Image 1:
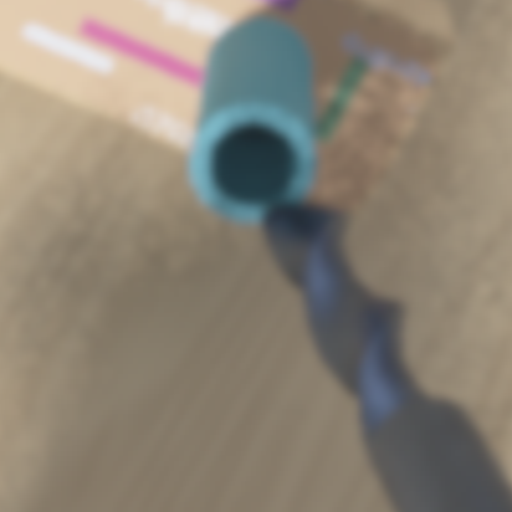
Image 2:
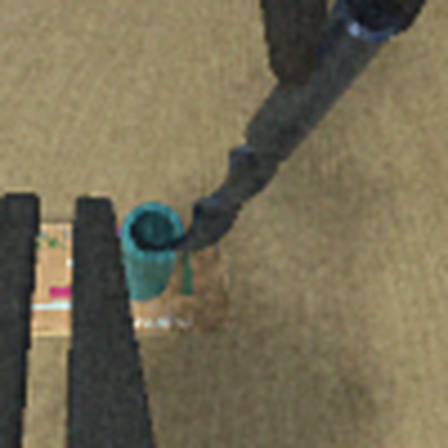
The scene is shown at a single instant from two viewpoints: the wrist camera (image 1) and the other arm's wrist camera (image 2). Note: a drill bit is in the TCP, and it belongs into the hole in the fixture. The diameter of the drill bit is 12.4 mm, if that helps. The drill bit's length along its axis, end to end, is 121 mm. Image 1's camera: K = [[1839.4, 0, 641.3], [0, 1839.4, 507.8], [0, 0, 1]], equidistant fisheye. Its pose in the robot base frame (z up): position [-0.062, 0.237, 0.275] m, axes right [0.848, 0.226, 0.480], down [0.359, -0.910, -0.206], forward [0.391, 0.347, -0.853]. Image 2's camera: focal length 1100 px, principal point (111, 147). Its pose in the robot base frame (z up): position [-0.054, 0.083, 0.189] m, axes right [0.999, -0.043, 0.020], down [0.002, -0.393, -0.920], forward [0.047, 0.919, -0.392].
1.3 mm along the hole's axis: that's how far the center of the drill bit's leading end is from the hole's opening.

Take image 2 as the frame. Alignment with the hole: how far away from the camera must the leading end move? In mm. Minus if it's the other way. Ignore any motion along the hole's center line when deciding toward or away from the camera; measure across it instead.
0.6
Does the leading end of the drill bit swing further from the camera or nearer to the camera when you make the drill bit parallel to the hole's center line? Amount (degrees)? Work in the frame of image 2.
Further, 7°
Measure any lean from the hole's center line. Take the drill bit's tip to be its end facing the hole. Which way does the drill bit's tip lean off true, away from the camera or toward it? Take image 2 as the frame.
Toward
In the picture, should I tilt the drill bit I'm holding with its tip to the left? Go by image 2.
No
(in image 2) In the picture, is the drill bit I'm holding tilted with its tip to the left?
Yes
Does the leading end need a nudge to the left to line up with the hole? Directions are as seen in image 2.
Yes
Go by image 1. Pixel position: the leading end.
(303, 219)
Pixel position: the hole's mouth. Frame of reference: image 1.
(253, 164)
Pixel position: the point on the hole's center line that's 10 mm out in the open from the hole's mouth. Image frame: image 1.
(251, 189)
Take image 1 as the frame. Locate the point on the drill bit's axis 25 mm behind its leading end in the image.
(340, 290)
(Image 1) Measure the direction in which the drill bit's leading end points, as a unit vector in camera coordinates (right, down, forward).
[-0.35, -0.50, 0.79]
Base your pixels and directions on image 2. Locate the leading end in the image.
(188, 244)
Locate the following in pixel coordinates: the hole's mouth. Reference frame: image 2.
(152, 232)
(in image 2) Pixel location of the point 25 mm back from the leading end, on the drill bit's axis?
(214, 210)
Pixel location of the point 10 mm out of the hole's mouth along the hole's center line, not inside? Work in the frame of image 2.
(155, 221)
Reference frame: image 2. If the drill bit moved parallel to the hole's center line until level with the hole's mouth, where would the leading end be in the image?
(188, 245)
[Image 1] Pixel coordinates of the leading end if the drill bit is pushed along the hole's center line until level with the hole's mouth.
(302, 216)
